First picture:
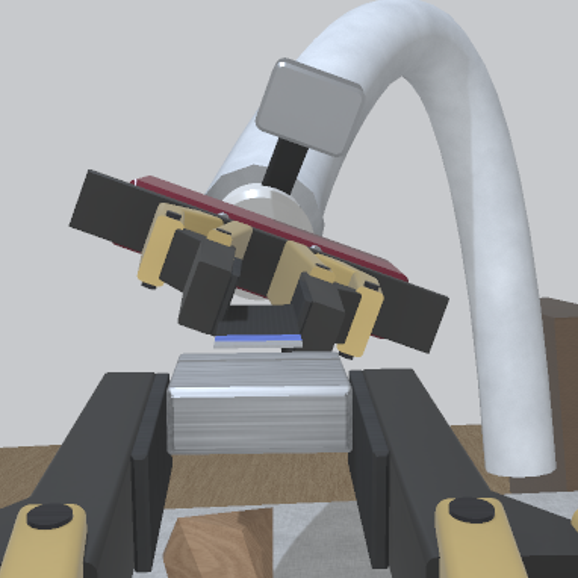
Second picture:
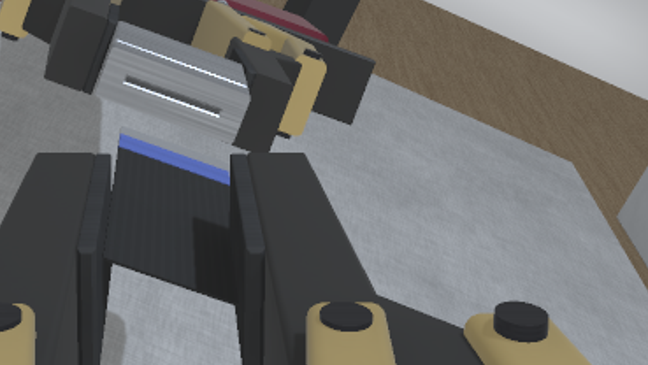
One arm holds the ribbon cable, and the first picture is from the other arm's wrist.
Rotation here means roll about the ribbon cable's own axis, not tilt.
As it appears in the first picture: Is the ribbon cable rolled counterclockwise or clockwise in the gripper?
counterclockwise

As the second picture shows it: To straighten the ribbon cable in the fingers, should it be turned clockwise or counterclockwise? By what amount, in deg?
20° counterclockwise

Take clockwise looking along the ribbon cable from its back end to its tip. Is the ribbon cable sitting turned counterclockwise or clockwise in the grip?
clockwise

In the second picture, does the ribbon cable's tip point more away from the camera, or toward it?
away

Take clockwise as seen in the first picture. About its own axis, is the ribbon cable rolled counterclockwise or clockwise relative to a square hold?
counterclockwise
